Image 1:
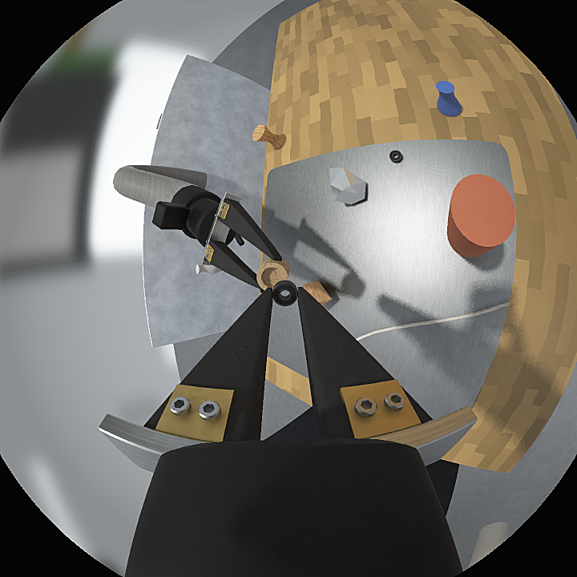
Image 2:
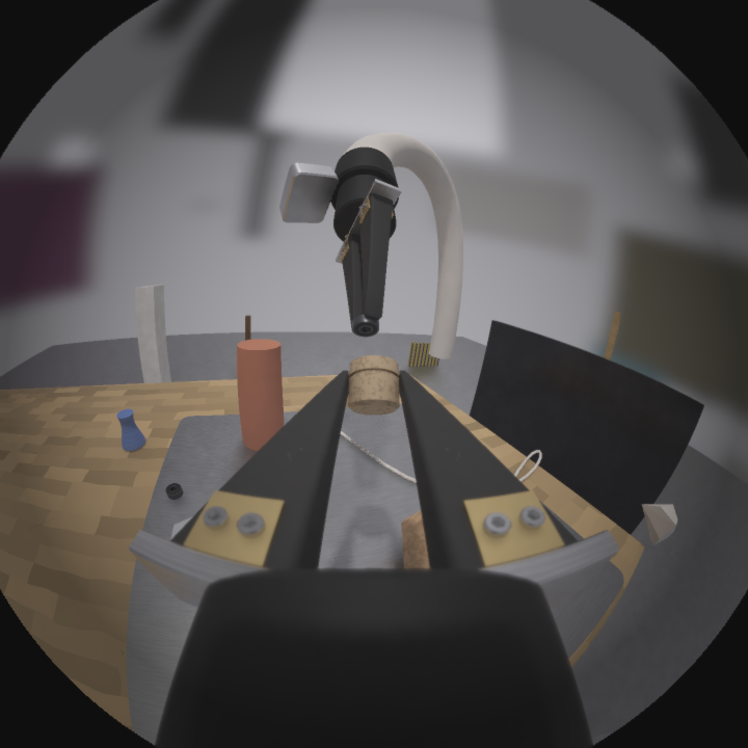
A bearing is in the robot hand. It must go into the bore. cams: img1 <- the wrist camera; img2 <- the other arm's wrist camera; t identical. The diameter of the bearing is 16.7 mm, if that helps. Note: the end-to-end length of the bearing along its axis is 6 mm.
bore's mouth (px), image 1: (272, 277)
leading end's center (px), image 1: (285, 291)
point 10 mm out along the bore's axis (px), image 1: (270, 281)
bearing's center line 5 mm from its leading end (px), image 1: (285, 294)
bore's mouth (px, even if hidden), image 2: (374, 366)
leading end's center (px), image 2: (365, 329)
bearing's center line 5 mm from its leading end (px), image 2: (365, 323)
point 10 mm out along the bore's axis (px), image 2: (374, 349)
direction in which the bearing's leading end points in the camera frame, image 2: [0.03, 0.90, -0.43]
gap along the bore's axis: 29.5 mm
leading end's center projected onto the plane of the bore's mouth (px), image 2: (365, 374)
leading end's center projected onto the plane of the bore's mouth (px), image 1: (287, 278)
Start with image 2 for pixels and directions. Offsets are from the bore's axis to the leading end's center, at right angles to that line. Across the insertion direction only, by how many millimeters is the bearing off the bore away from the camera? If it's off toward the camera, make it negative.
+11.6 mm
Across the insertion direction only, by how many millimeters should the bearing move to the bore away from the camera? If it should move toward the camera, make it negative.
-11.6 mm
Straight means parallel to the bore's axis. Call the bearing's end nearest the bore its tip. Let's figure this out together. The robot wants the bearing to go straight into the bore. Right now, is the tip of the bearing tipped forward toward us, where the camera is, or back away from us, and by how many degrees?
Forward toward us, 4 degrees.
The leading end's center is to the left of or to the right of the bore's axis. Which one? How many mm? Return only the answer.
4.8 mm left
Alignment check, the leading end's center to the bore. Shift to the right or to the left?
right
